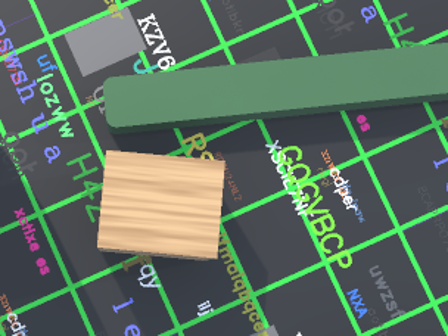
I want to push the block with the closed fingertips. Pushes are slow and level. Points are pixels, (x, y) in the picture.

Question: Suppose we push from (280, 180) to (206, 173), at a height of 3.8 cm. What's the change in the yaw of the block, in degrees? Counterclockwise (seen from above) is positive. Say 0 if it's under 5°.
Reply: 25
